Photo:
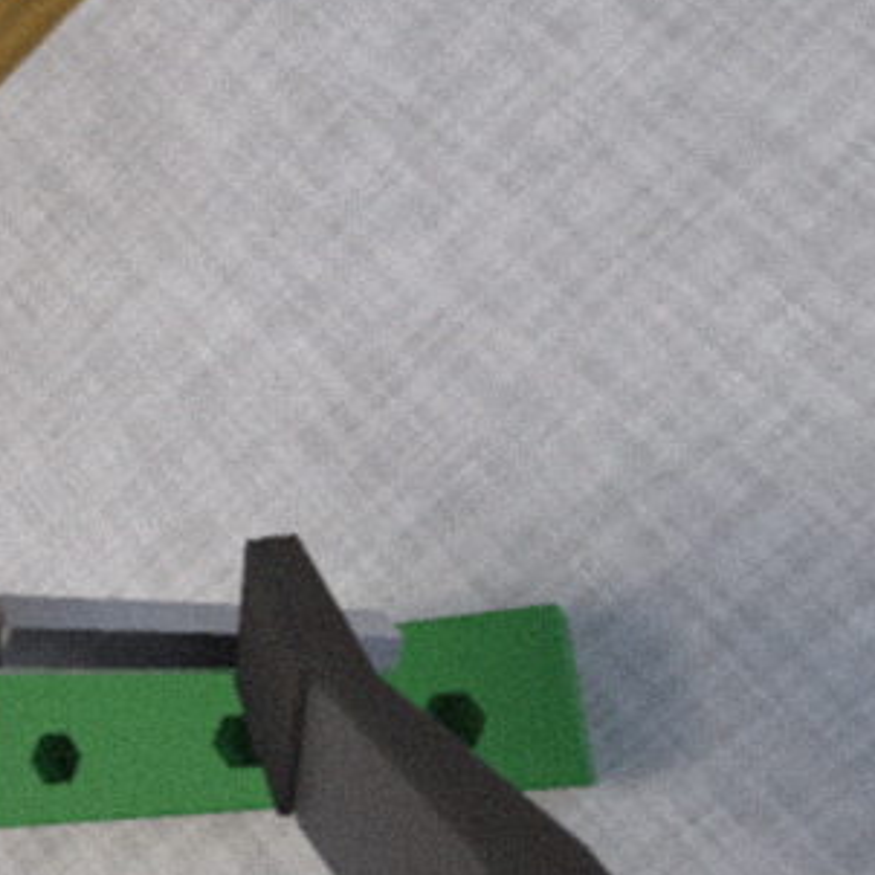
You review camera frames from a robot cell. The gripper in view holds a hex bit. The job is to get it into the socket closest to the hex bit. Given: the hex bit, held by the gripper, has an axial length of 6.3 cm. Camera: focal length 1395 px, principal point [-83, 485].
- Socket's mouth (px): [452, 721]
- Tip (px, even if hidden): [377, 643]
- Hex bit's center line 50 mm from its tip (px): [77, 636]
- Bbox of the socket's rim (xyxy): [419, 690, 486, 751]
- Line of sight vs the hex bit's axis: 40.6 degrees
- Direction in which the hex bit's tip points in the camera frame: [0.85, 0.07, 0.51]
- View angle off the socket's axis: 8.6 degrees
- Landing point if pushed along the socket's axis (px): [425, 663]
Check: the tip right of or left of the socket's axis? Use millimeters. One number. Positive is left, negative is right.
+3.3
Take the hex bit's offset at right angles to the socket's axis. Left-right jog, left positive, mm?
-3.3 mm
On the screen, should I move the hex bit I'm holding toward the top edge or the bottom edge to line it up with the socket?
bottom
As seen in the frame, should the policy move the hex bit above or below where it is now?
Below
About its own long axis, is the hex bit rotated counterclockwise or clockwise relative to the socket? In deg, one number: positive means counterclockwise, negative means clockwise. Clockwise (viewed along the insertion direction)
+0.6
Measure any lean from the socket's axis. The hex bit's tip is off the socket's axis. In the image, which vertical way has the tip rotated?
Up
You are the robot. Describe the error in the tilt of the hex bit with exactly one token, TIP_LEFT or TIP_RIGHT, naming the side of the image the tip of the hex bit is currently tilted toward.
TIP_RIGHT
